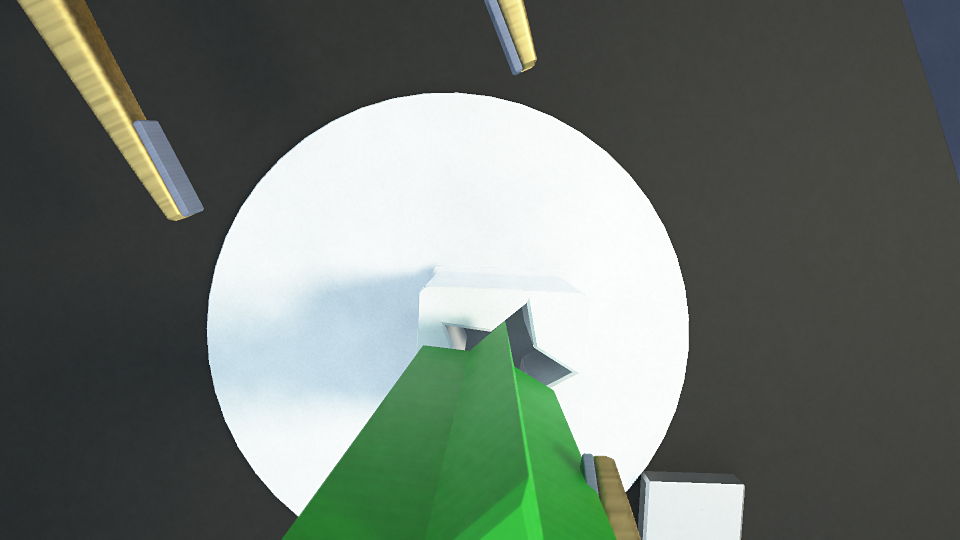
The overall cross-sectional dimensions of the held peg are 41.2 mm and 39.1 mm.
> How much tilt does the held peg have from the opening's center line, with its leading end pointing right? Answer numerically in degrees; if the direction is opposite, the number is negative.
+1

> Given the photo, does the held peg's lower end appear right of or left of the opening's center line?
left

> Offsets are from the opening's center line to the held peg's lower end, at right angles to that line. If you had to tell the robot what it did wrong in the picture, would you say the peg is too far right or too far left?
I'd say it's too far left.

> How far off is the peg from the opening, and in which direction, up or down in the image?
3 mm down

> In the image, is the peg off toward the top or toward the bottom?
Bottom

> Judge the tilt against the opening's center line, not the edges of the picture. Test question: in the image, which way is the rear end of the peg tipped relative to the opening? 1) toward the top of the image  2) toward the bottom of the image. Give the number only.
1
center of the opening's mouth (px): (501, 369)
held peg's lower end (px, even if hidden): (481, 387)
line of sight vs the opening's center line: 14 degrees
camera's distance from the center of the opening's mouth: 20.0 cm
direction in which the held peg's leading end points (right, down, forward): [0.01, -0.05, 1.00]

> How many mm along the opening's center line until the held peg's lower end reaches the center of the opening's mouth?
Unclear when looking along the axis: about 8 to 29 mm. A side view would settle it.
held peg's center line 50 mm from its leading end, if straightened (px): (479, 448)
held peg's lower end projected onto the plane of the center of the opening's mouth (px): (481, 378)
